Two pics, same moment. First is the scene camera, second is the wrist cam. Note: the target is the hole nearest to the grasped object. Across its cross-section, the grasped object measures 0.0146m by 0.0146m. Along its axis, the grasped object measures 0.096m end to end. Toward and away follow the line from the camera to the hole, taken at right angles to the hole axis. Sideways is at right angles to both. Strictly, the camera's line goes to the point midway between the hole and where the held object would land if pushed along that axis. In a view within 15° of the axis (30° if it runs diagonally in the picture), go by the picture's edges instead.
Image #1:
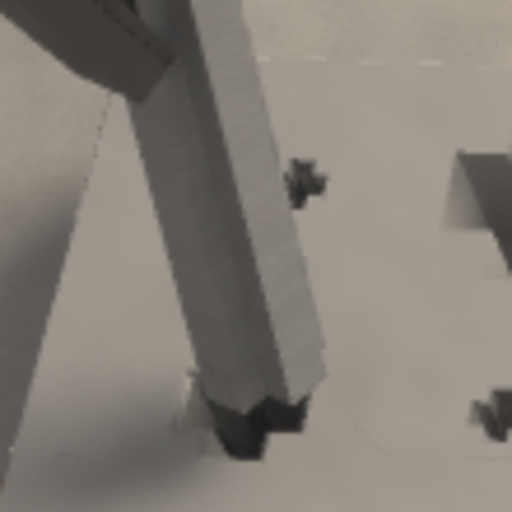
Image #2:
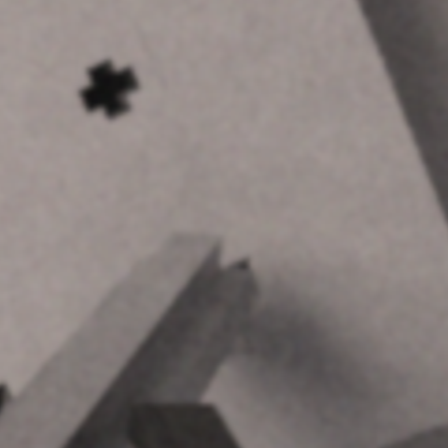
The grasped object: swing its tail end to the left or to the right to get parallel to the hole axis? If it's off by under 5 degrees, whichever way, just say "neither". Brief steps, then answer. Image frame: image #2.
Tip at [193, 287]
50 mm back along its center line: [85, 435]
If it were straight, that would be at [255, 367]
The difference has a component of 161.3 px to the left
At about 10.65 px/mm, that's 161.3 / 10.65 = 15.1 mm
Its tail end leans asin(15.1 / 50) = 18° that way, so its tip points to the right
So: right
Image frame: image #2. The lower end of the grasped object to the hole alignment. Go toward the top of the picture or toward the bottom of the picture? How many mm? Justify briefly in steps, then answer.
Tip at [193, 287], hole at [205, 309]
Gap along the axis ≈ 7.4 mm
Pushed straight in, it lands at [187, 279]
Its miss has a component of 29.0 px toward the top of the picture
Scale that way ≈ 7.23 px/mm
Offset = 29.0 / 7.23 = 4.0 mm
So: 4.0 mm down
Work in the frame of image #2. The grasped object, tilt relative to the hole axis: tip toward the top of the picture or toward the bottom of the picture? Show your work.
Tip at [193, 287]
50 mm back along its center line: [85, 435]
If it were straight, that would be at [255, 367]
The difference has a component of 82.5 px toward the bottom of the picture
At about 10.0 px/mm, that's 82.5 / 10.0 = 8.2 mm
Its tail end leans asin(8.2 / 50) = 9° that way, so its tip points toward the top of the picture
So: up
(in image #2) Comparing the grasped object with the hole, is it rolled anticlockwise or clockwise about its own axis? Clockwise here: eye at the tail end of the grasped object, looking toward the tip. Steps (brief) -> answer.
Across its tip, its midline runs from [137, 283] to [251, 292]
Matched to the hole, that would run from [142, 306] to [247, 268]
So it's rolled about 26° clockwise
So: clockwise
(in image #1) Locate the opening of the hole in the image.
[243, 403]
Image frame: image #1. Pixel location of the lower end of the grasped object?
[265, 372]
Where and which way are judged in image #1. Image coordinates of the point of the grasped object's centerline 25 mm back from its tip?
[226, 216]
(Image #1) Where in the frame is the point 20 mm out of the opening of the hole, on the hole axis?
[198, 325]
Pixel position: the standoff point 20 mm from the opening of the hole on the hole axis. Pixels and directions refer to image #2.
[225, 336]
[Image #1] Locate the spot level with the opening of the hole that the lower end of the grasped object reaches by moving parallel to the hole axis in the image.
[281, 400]
